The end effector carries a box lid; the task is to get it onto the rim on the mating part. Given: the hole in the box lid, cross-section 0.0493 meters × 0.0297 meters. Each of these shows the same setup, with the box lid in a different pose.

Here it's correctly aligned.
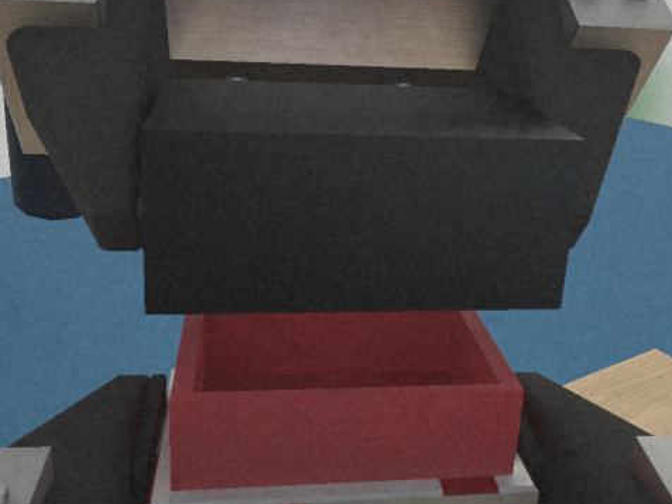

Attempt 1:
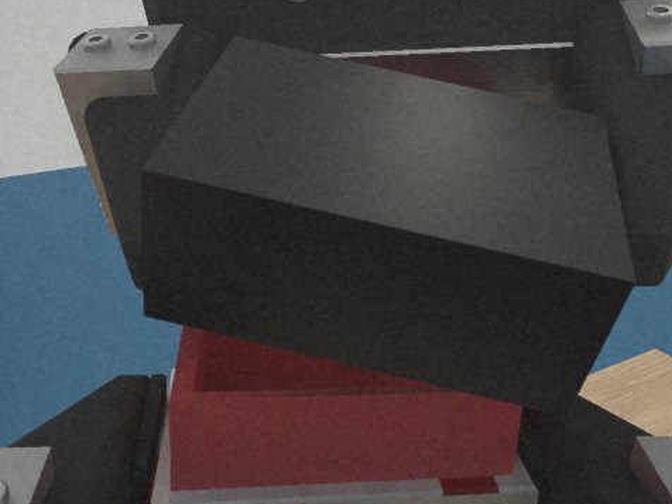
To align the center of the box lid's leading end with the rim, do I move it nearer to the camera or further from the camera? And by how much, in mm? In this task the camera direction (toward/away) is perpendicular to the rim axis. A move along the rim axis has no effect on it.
5.3 mm further
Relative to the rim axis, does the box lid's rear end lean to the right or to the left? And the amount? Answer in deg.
6.3° right
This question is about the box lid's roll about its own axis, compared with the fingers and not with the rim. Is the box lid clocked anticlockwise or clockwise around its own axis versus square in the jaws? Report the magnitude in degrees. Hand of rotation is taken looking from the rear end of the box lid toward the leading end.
4.6° clockwise
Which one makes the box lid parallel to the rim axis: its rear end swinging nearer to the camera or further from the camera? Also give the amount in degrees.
19.7° further
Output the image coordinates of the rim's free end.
(340,341)

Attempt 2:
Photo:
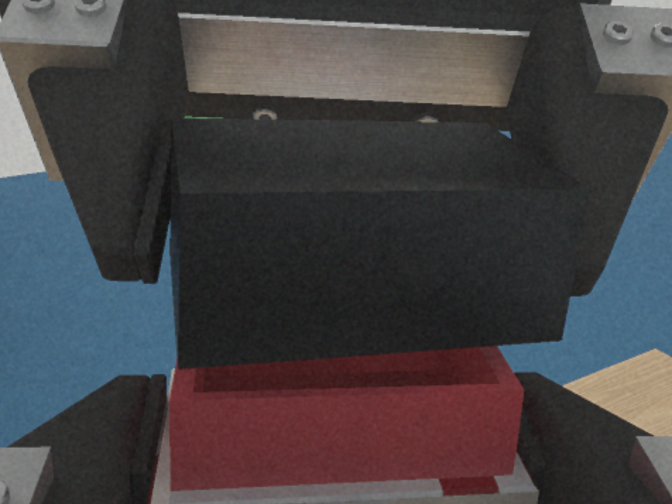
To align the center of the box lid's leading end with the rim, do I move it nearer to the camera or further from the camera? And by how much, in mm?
2.1 mm nearer
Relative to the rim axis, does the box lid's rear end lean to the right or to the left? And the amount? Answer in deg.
1.6° right
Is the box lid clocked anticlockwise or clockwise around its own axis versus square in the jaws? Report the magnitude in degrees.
12.8° anticlockwise
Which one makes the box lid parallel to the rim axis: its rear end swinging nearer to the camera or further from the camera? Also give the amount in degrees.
1.4° further
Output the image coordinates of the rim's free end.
(340,341)

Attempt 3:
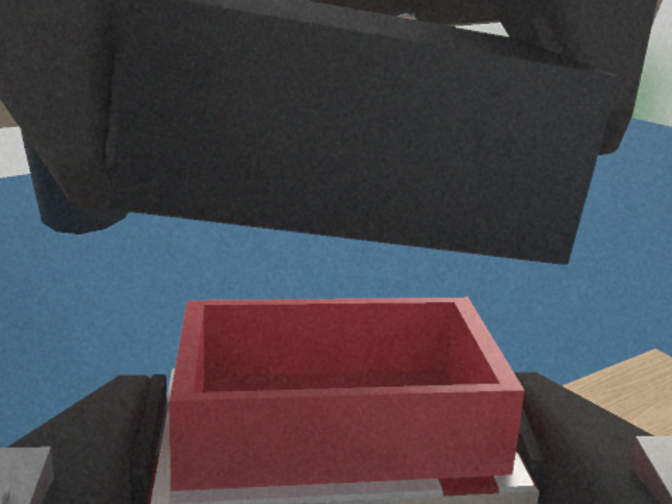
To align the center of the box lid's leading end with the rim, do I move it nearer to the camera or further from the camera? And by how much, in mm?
6.8 mm further
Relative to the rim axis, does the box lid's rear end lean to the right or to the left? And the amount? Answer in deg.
7.2° right
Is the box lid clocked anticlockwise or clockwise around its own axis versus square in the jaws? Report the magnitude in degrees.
0.1° clockwise
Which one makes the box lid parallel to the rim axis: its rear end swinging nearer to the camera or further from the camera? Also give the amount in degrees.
0.7° nearer
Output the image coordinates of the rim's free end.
(340,341)

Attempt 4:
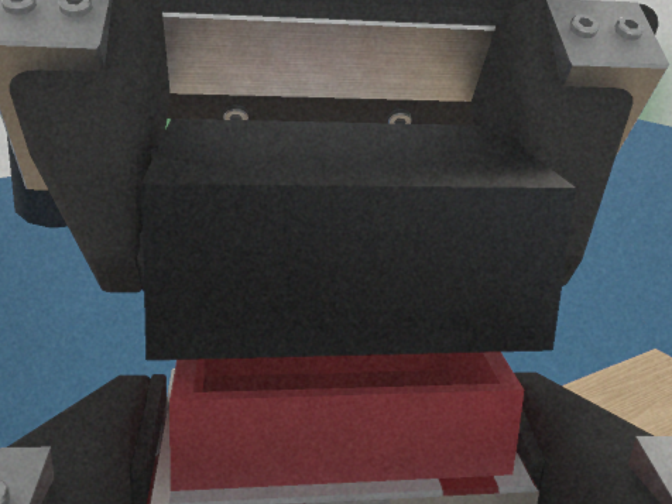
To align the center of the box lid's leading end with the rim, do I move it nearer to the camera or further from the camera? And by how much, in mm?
0.4 mm nearer
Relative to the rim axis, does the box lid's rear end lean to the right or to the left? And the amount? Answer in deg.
0.1° left
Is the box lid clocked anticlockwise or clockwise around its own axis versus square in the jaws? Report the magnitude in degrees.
0.0°
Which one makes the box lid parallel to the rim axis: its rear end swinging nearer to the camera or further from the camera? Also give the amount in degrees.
0.0°
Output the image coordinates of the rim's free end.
(340,341)

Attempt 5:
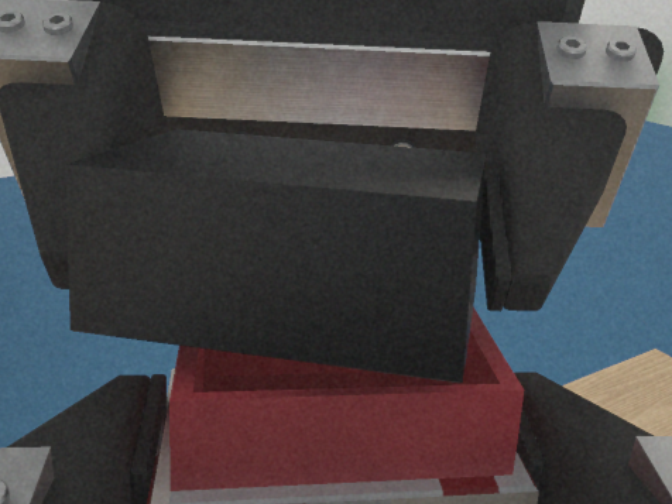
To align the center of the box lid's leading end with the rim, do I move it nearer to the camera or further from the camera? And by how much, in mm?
0.5 mm nearer
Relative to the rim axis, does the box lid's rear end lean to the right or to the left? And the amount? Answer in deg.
0.5° left
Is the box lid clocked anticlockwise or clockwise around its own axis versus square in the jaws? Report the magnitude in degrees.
10.5° clockwise
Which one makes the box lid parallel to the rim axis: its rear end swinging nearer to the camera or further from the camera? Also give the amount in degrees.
4.9° nearer
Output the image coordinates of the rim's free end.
(340,341)

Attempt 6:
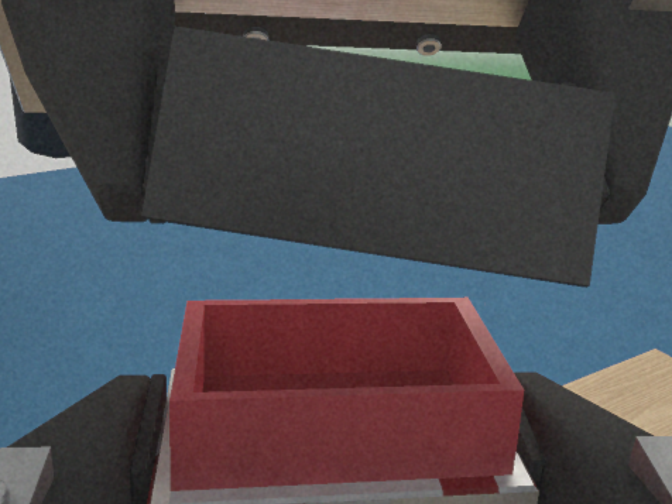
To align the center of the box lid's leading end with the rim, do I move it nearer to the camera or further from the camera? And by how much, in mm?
5.3 mm further
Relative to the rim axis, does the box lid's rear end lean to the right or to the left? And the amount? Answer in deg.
5.4° right
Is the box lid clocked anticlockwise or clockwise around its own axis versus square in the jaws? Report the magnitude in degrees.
9.0° clockwise
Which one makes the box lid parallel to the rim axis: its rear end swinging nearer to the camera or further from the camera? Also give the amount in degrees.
19.5° nearer
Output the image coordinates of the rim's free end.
(340,341)
